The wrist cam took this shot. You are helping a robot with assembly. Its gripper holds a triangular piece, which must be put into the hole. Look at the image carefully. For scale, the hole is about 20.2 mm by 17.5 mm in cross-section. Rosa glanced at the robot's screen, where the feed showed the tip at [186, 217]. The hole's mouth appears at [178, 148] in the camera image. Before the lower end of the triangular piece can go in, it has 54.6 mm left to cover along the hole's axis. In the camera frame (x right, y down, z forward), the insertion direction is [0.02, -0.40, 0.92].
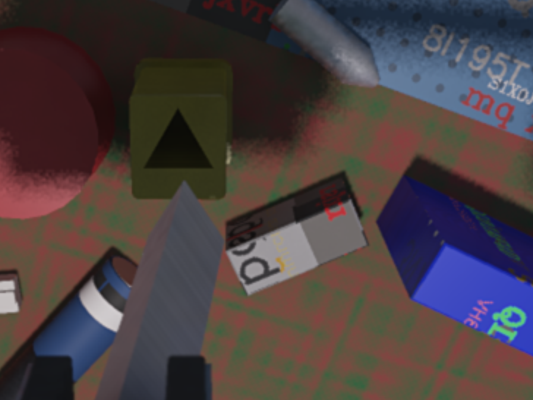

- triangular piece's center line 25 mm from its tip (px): [168, 279]
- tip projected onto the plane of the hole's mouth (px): [192, 156]
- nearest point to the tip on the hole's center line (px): [168, 208]

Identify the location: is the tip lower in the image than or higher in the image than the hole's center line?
lower

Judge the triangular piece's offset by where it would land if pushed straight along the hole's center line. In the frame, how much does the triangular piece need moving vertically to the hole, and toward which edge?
2 mm, toward the top edge

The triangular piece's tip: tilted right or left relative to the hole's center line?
right

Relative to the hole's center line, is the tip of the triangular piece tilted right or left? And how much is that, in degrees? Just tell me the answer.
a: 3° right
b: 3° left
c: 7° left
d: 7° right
d

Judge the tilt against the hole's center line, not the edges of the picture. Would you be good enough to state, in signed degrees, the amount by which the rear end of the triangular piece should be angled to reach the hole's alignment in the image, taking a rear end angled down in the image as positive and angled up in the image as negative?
-14°
